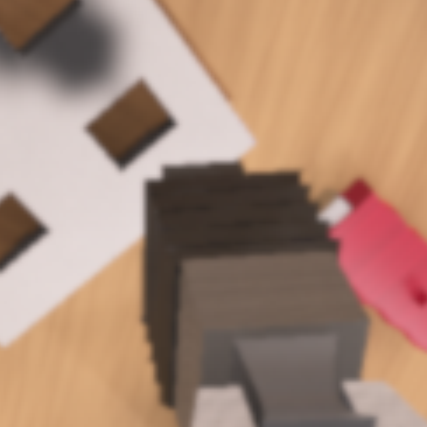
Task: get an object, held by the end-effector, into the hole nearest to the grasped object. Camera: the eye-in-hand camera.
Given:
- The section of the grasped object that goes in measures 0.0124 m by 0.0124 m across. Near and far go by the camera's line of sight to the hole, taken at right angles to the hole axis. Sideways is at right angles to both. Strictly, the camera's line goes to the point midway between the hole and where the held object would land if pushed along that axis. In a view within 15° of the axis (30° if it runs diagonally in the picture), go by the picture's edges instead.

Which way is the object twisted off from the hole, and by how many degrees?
Clockwise, 36°
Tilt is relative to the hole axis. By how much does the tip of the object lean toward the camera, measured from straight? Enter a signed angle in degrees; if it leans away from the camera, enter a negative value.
-15°
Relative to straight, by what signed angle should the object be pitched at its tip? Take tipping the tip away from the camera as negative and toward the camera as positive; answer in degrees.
+15°
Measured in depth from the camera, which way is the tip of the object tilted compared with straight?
Away from the camera
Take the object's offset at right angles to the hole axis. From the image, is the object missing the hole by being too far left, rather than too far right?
No
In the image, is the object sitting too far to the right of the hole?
Yes
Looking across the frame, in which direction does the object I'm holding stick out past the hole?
To the right.
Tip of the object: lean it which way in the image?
Left
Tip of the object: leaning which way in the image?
Right
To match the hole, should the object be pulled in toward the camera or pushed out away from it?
Pulled in
